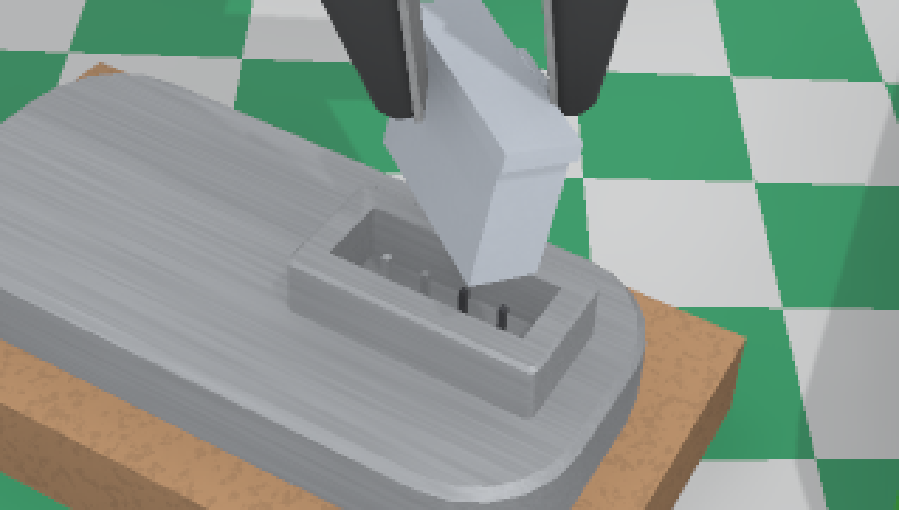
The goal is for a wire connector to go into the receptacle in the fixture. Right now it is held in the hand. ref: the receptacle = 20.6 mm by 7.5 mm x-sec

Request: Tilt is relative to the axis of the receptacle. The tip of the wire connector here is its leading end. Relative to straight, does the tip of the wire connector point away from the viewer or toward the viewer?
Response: toward
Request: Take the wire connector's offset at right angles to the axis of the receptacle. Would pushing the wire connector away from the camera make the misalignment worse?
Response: Yes
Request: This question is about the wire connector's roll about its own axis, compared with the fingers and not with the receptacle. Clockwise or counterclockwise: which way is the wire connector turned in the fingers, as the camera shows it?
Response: counterclockwise
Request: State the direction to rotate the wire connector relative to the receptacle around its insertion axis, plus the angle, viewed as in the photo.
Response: counterclockwise, 35.4°
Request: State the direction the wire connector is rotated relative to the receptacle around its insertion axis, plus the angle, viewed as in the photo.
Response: clockwise, 35.4°
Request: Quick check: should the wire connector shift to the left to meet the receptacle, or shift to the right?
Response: It should shift to the left.
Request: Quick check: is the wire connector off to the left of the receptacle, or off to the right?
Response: It's off to the right.
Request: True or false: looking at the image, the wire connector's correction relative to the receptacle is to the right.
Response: False
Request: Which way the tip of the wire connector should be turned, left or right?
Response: It should be turned to the right.
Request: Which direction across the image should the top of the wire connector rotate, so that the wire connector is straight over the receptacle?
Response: Left
